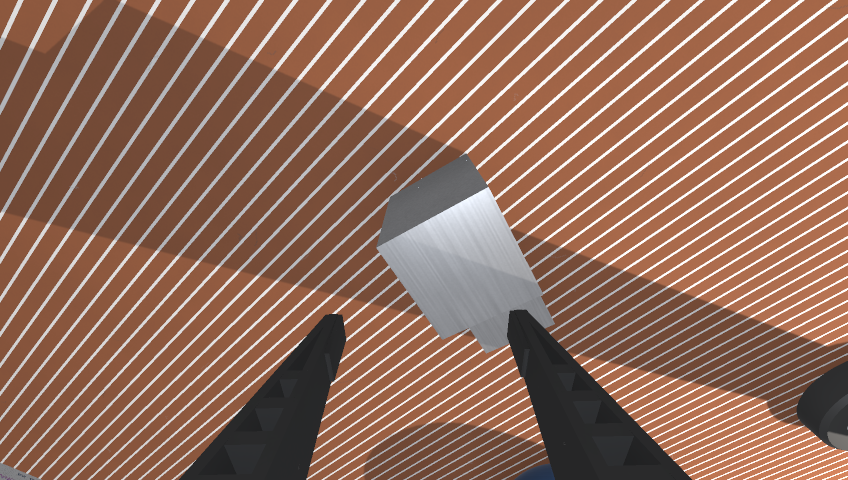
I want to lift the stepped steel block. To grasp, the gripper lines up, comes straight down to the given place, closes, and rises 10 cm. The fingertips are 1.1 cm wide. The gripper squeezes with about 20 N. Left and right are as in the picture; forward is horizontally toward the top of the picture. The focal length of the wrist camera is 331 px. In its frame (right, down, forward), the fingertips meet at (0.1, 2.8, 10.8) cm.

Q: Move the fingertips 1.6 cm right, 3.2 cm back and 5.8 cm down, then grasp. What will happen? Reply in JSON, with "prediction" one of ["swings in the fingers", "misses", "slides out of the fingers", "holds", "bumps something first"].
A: {"prediction": "slides out of the fingers"}

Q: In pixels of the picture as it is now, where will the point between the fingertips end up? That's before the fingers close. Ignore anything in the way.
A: (455, 299)
